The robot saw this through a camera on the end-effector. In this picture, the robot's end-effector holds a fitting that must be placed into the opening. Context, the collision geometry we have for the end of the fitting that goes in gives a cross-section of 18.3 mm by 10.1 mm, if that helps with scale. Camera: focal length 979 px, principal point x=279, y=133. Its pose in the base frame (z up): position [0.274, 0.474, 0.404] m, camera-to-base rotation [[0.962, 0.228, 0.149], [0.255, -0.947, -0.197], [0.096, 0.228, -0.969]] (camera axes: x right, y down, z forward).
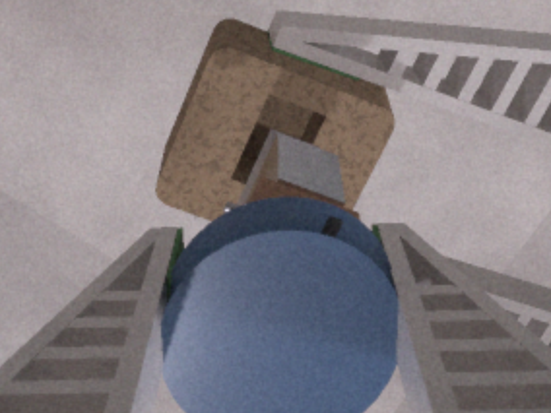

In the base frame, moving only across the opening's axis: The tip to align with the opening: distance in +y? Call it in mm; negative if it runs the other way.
0.5
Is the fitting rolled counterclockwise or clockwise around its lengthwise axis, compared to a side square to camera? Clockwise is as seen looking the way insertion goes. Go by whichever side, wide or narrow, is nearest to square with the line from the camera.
Clockwise
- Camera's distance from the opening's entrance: 20.2 cm
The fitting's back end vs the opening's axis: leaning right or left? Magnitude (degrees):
0 degrees
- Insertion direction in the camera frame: [-0.01, -0.42, 0.91]
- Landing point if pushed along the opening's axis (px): x=276, y=149
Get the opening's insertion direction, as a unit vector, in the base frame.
[0.03, 0.21, -0.98]
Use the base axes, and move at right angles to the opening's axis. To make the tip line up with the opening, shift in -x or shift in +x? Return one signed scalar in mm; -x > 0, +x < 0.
-0.2
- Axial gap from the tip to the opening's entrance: 11.7 mm
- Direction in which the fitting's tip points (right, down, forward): [-0.01, -0.41, 0.91]
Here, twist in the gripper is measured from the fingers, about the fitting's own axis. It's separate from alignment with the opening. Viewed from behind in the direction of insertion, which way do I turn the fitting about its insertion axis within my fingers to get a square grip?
Anticlockwise
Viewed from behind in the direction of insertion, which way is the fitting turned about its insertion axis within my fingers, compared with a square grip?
Clockwise
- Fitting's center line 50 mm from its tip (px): x=279, y=326
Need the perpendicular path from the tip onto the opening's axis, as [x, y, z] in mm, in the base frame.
[0.2, 0.5, 0.1]
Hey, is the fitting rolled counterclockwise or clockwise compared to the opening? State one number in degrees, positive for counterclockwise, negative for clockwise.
0
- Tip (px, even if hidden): x=276, y=175
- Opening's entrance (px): x=277, y=147
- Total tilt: 0 degrees
